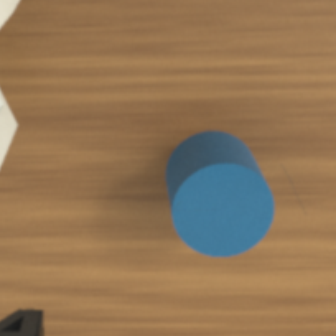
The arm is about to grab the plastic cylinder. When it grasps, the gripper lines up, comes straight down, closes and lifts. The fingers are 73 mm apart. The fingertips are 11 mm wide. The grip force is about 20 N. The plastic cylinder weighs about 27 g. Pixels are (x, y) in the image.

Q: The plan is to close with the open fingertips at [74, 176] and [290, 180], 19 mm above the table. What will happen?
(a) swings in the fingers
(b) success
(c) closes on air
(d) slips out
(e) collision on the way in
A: b
